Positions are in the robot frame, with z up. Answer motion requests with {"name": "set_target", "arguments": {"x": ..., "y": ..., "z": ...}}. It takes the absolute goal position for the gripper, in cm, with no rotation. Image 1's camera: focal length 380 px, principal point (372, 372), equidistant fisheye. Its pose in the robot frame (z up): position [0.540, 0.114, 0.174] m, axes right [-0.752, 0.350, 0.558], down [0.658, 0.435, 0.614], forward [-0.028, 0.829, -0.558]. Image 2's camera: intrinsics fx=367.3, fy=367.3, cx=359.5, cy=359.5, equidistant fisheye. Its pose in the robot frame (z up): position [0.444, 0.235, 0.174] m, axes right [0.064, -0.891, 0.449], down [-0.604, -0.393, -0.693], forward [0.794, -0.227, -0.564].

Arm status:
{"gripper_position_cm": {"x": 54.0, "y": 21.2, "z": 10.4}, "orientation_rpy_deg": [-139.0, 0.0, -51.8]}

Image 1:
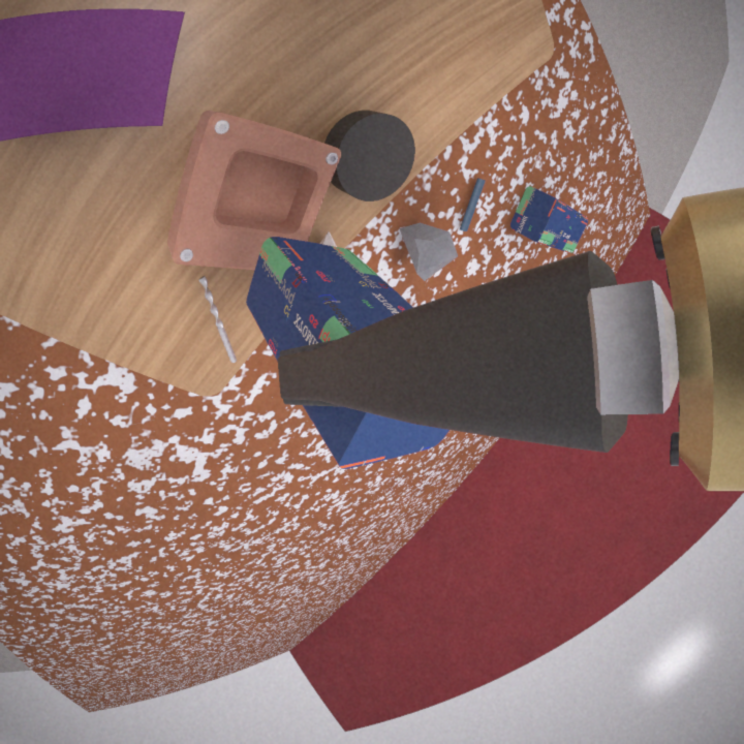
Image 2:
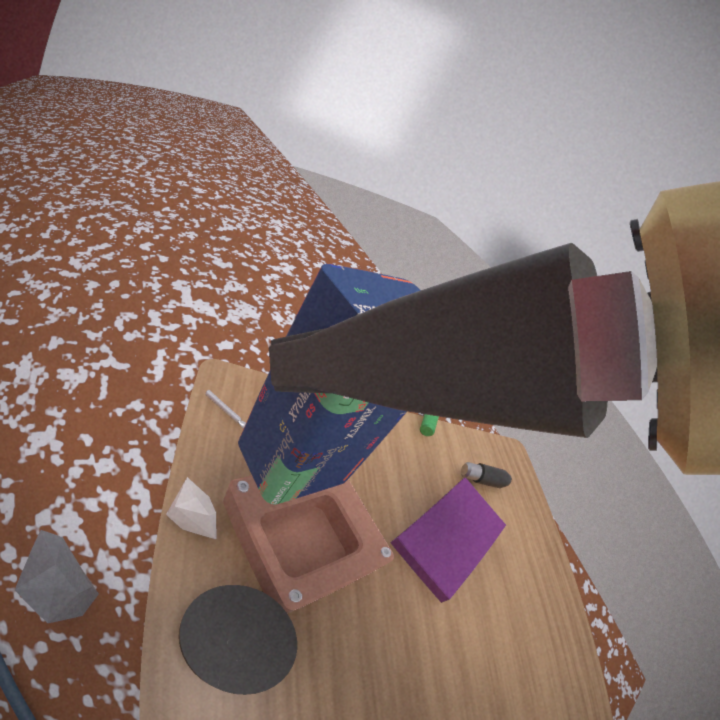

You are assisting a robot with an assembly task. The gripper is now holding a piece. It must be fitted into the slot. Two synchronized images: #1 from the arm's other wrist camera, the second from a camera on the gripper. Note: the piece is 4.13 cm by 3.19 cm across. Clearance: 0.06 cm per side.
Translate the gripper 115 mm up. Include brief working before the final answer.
Now at {"x": 54.0, "y": 21.2, "z": 10.4}
Move by {"x": 0.0, "y": 0.0, "z": 11.5}
x: 54.0 + 0.0 = 54.0
y: 21.2 + 0.0 = 21.2
z: 10.4 + 11.5 = 21.9
Answer: {"name": "set_target", "arguments": {"x": 54.0, "y": 21.2, "z": 21.9}}
